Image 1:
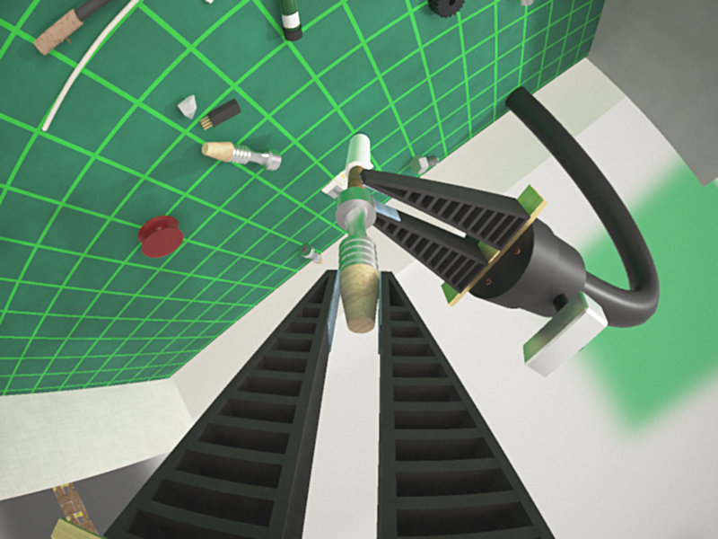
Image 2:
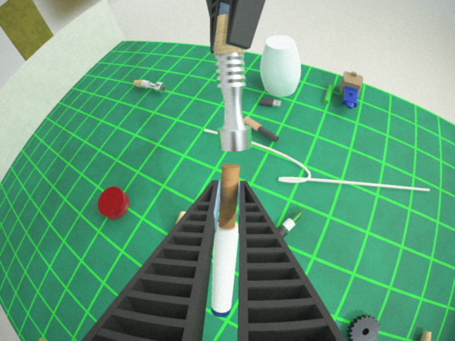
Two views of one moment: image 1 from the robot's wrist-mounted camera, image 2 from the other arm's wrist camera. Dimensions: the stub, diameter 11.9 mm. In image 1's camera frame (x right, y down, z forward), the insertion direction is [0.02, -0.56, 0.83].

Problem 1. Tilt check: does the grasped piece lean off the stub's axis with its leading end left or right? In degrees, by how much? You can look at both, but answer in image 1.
Left, 4°
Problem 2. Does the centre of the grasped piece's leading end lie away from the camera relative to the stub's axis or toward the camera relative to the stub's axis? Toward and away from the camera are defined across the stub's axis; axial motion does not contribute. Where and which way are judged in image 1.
Toward
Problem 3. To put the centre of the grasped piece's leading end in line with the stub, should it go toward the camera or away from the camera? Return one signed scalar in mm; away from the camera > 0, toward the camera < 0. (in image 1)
2
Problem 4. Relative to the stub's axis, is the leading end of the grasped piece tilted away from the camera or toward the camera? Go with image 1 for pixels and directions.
Toward
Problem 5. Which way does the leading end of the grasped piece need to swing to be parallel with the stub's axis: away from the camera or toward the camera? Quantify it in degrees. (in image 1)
Away, 10°
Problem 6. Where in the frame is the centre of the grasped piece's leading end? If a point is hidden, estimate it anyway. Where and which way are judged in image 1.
(355, 203)
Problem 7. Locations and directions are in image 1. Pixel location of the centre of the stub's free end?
(355, 197)
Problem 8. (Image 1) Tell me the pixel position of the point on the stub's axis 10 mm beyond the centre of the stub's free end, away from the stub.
(355, 204)
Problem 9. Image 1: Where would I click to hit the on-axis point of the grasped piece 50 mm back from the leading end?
(358, 265)
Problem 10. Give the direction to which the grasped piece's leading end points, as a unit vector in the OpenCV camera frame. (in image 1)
[-0.03, -0.70, 0.72]
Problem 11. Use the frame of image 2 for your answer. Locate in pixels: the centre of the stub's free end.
(230, 166)
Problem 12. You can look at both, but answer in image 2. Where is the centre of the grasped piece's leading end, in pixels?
(235, 146)
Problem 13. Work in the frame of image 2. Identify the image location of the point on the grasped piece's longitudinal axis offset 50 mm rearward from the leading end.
(230, 68)
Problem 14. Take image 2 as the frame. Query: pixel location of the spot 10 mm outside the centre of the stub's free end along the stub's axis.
(231, 151)
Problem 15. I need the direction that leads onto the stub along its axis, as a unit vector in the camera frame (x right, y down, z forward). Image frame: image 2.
[-0.06, 0.97, 0.25]
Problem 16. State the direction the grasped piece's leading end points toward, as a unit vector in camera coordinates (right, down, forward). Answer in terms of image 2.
[0.07, 0.93, 0.37]
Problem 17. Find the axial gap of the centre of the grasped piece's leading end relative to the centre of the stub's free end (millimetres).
13 mm
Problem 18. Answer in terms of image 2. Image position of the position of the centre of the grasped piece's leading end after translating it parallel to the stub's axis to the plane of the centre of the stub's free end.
(234, 165)
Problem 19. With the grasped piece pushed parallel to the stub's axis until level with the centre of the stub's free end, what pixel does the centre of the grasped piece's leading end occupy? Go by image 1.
(355, 194)
